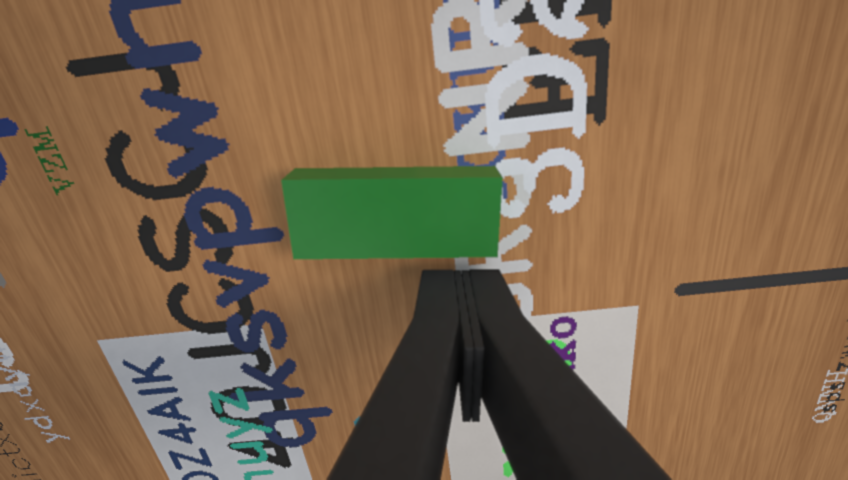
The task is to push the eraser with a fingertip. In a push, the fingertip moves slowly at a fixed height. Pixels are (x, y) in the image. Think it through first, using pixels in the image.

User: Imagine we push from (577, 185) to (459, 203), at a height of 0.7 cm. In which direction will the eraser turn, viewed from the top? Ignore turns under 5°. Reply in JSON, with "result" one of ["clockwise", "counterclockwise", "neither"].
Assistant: Center of mass: (395, 212)
The line of the push goes through the center of mass.
That leaves almost no lever to turn it.
Answer: {"result": "neither"}
